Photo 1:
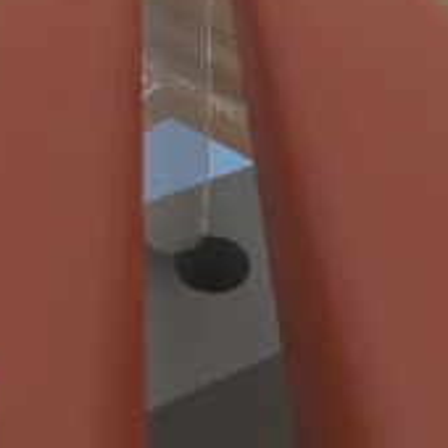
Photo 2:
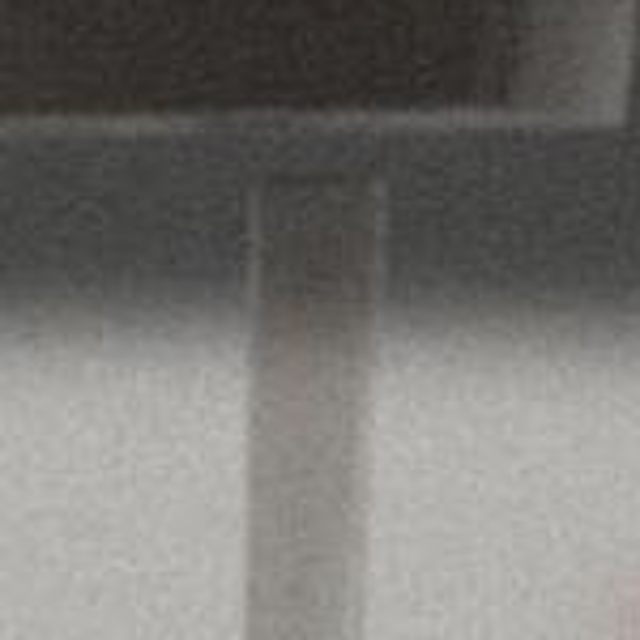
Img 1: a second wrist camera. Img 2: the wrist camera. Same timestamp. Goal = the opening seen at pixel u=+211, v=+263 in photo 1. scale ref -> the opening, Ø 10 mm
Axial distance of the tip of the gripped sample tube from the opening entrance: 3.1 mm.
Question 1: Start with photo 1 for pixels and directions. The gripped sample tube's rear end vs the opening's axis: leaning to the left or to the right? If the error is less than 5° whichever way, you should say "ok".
ok
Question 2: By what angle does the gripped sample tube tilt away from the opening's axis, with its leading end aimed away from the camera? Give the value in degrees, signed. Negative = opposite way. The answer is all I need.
4
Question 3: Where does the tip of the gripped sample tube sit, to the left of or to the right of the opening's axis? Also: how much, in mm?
left, 5 mm
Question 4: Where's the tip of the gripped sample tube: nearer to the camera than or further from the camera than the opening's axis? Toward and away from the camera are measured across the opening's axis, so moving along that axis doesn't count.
further
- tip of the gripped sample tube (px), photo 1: (172, 228)
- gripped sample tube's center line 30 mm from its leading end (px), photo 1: (175, 29)
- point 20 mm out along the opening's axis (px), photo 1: (214, 125)
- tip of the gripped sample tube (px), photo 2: (318, 180)
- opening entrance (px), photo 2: (246, 124)
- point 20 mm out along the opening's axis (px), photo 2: (239, 455)
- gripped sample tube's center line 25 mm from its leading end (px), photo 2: (305, 570)
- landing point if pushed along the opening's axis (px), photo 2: (321, 126)
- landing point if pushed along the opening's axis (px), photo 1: (172, 249)
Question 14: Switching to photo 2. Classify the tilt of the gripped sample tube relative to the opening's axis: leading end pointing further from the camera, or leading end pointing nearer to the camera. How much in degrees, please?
further, 4°
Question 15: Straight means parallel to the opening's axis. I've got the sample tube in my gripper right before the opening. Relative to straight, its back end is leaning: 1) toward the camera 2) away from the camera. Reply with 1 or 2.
1
